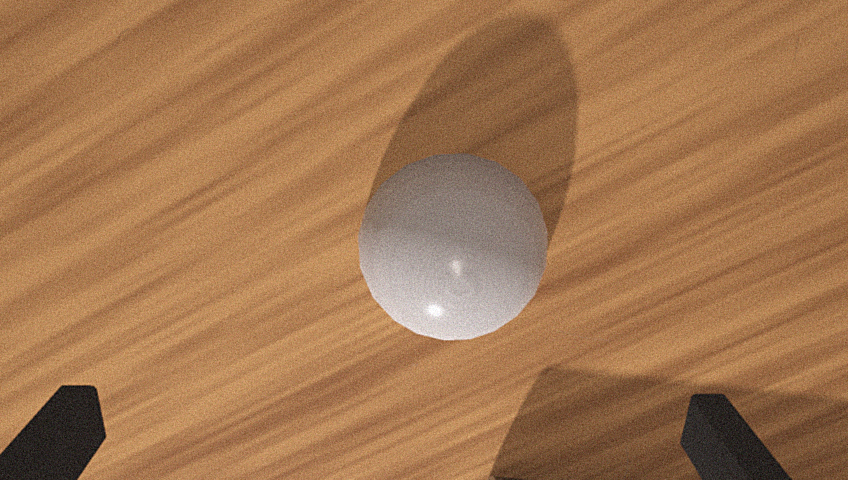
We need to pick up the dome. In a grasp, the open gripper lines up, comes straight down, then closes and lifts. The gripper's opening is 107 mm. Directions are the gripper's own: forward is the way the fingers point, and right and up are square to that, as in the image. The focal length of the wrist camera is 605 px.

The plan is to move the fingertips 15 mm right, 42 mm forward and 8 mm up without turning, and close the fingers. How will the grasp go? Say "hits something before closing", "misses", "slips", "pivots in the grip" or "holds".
slips

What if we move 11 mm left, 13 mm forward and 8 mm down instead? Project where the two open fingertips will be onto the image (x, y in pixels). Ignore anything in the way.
[85, 400] and [600, 406]

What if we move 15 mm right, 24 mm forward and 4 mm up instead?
[222, 326] and [707, 334]

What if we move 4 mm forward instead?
[113, 396] and [674, 404]

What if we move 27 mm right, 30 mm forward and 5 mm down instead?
[285, 349] and [739, 356]

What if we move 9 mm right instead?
[152, 412] and [730, 419]

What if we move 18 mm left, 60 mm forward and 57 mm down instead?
[165, 439] and [511, 442]

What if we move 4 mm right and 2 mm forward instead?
[131, 405] and [702, 413]
